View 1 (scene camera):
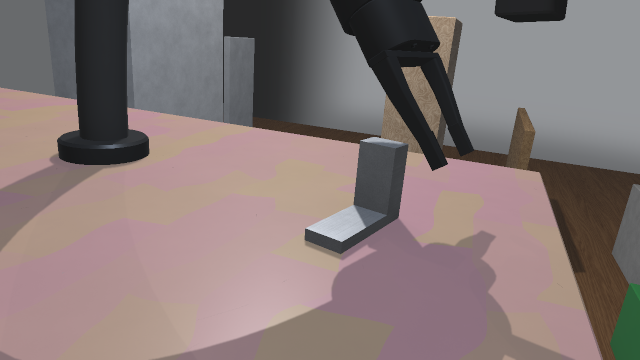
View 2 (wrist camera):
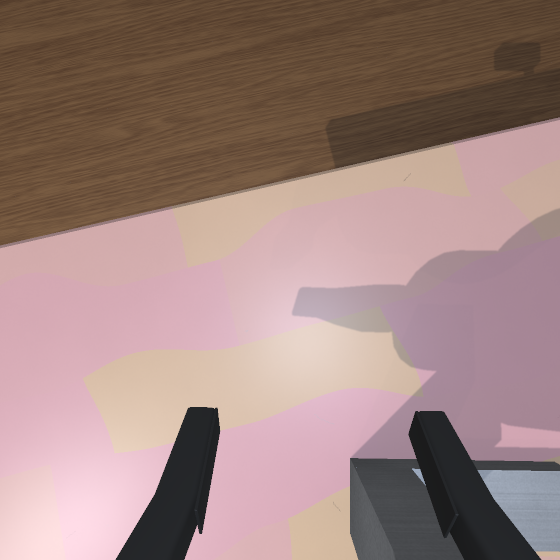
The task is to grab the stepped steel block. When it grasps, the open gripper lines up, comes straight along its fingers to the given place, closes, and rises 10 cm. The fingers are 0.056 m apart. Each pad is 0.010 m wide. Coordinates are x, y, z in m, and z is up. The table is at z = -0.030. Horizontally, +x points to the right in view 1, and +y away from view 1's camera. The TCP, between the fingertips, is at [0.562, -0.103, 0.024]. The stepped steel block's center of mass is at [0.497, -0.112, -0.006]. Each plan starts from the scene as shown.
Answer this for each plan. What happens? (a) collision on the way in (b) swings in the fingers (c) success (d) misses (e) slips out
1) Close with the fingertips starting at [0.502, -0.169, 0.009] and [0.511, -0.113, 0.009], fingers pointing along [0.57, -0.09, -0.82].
a
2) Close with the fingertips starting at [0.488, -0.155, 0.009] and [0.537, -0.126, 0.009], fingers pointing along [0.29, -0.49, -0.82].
e
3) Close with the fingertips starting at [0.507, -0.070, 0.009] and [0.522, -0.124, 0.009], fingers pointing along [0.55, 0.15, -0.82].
c
